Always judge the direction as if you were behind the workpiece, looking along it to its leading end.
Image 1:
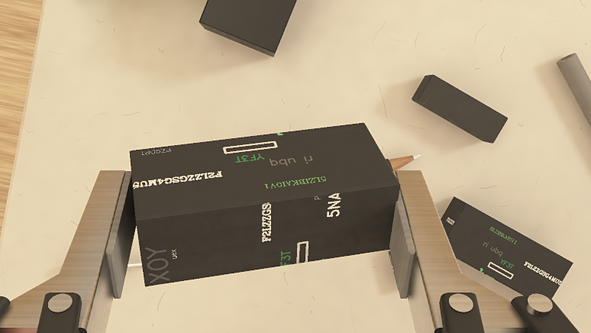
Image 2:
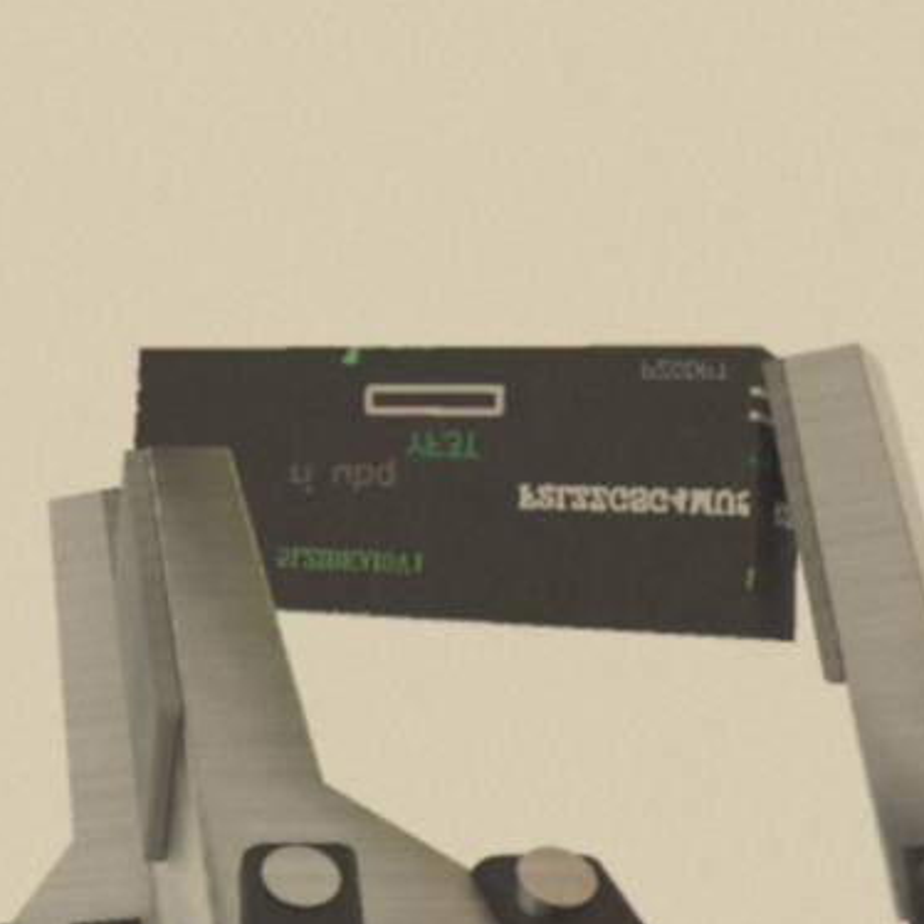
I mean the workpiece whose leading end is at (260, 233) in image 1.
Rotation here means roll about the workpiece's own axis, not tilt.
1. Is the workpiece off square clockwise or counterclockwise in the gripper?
counterclockwise
